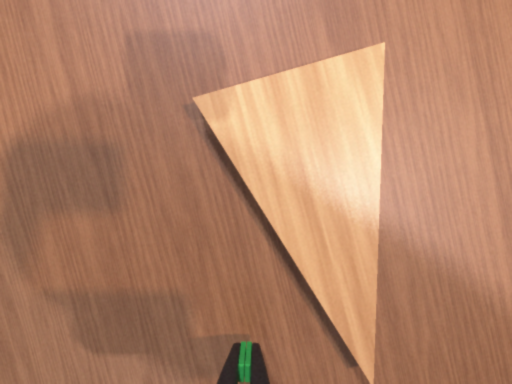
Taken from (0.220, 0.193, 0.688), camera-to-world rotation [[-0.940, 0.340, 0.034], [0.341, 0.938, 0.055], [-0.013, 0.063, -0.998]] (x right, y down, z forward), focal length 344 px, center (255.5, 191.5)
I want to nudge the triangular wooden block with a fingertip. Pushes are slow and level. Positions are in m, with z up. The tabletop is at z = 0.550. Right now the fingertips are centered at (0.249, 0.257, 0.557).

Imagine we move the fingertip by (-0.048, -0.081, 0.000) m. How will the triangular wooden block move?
It slides, and turns clockwise by about 20° (seen from above).
